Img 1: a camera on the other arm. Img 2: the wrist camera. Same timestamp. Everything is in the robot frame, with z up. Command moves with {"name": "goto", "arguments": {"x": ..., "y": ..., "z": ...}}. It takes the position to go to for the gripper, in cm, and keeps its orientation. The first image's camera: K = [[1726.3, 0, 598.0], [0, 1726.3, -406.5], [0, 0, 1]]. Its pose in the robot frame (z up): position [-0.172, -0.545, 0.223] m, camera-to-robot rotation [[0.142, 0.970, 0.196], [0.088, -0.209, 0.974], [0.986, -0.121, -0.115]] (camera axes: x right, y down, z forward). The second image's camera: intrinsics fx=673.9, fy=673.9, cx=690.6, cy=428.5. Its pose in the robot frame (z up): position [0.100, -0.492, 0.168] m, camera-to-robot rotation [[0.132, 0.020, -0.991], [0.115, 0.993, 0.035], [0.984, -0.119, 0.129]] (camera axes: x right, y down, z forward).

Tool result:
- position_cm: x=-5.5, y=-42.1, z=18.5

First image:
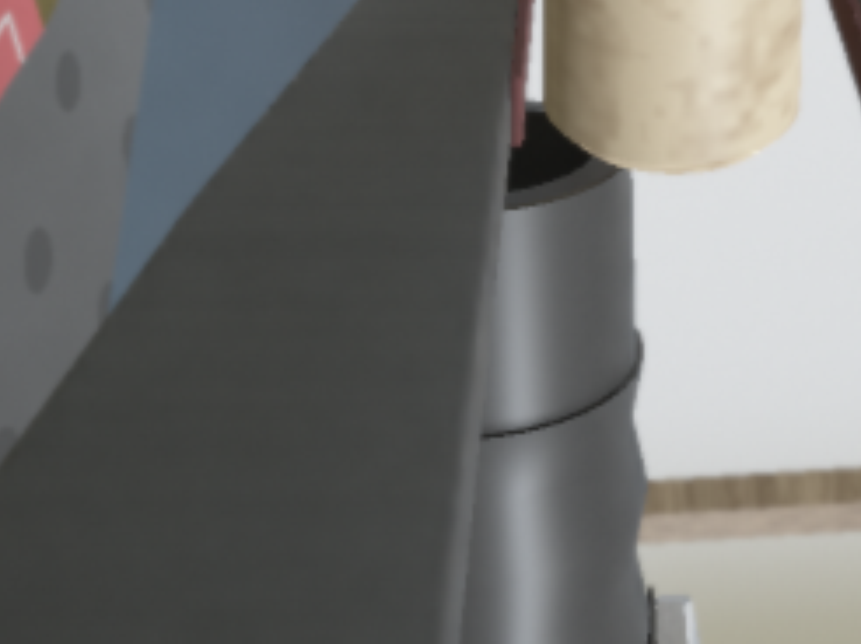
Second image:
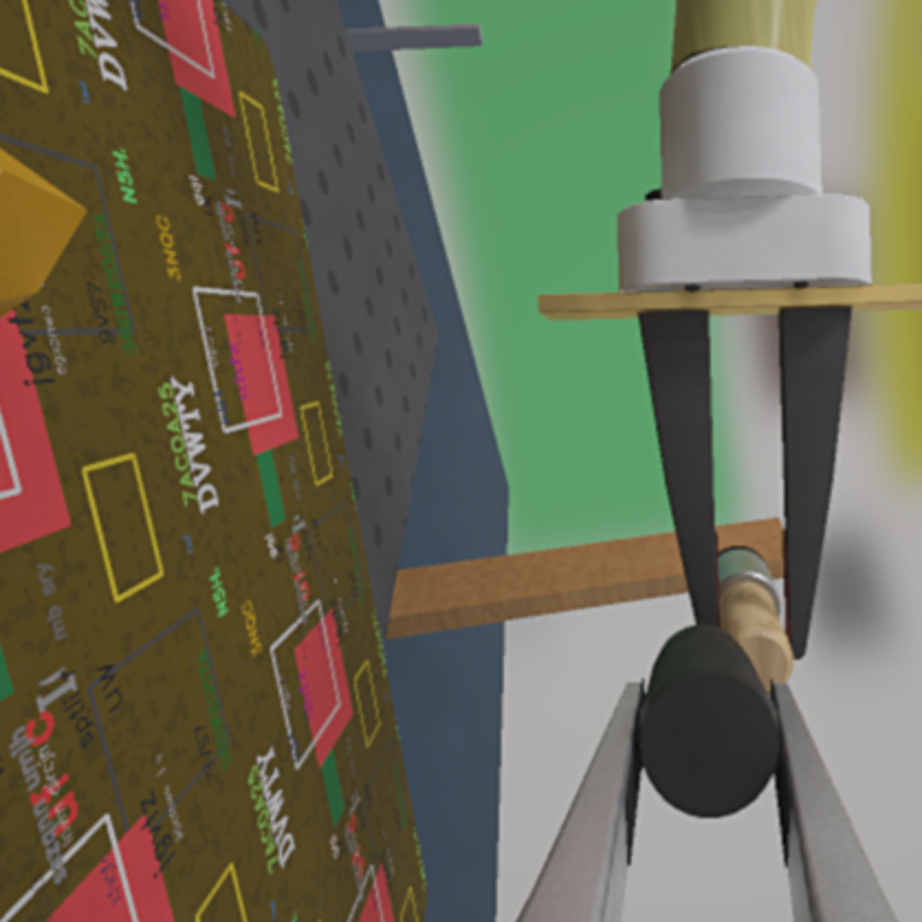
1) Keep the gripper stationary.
{"name": "goto", "arguments": {"x": -5.5, "y": -42.1, "z": 18.5}}
